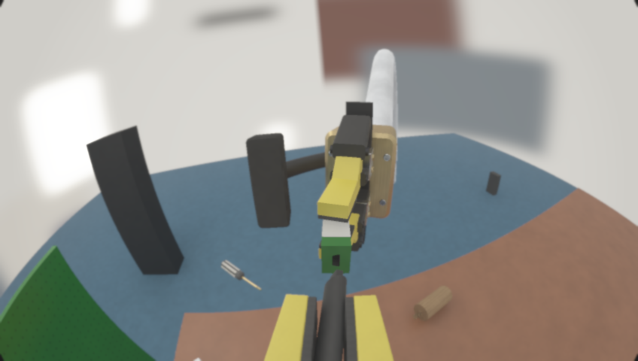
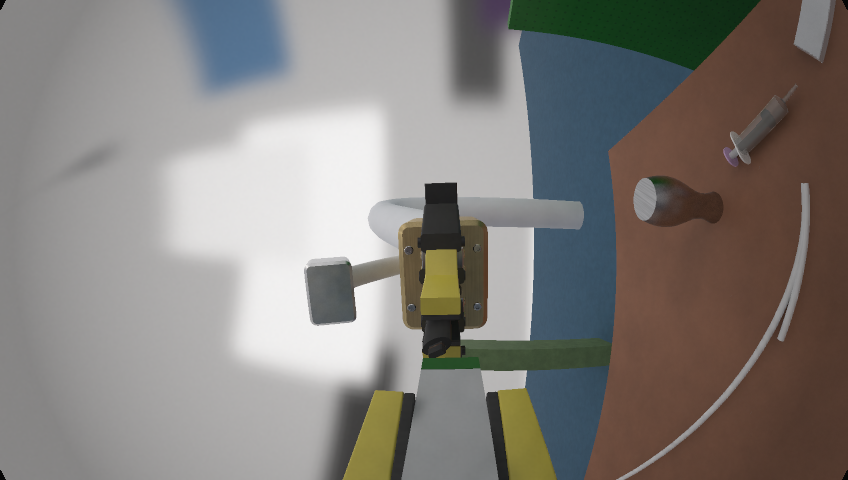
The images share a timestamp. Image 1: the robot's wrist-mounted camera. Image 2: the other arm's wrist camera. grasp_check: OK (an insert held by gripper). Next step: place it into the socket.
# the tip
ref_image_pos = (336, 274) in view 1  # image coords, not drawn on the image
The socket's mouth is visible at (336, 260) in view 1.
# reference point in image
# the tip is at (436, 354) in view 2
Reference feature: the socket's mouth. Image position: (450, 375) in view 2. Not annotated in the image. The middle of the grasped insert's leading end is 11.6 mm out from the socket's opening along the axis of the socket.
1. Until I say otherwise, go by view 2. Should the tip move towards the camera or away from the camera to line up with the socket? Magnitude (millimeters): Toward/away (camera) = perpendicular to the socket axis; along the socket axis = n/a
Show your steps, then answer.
View 2: tip at (436, 354), socket at (450, 375)
View 1: tip at (336, 274), socket at (336, 260)
Let g be the gap along the axis, d the offset away from view 2's camera, and s the offset to the right in view 2
s ≈ -4.3 mm
In view 2 it looks 6.4 mm out along the axis: 0.54 g - 0.84 d - 0.04 s = 6.4
In view 1 it looks 4.6 mm out along the axis: 0.67 g - 0.01 d + 0.74 s = 4.6
Solving: g = 11.6 mm, d = 0.1 mm
Answer: 0.1 mm towards
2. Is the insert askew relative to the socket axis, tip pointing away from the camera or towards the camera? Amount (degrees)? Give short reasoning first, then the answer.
Tip at (436, 354)
20 mm back along its center line: (438, 324)
If it were straight, that would be at (438, 327)
The difference has a component of 3.3 px towards the camera
At about 2.51 px/mm, that's 3.3 / 2.51 = 1.3 mm
Its back end leans asin(1.3 / 20) = 4° that way, so its tip points away from the camera
Answer: 4° away
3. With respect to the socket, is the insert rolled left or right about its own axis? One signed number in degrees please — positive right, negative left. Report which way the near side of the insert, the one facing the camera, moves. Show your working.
Across its tip, its midline runs from (428, 357) to (444, 350)
Matched to the socket, that would run from (427, 354) to (445, 354)
So it's rolled about 27° left
Answer: -27
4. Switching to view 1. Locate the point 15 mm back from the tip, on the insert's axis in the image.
(332, 311)
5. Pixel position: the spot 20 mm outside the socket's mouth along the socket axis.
(336, 302)
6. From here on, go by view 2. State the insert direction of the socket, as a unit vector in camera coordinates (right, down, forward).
[-0.08, 0.12, -0.99]
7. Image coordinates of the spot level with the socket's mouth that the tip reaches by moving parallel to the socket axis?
(434, 375)
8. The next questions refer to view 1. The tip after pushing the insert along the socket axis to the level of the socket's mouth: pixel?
(336, 251)
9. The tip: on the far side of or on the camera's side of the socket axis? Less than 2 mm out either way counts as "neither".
Camera's side
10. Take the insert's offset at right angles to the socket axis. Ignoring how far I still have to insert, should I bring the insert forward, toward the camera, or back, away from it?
I should bring it back.
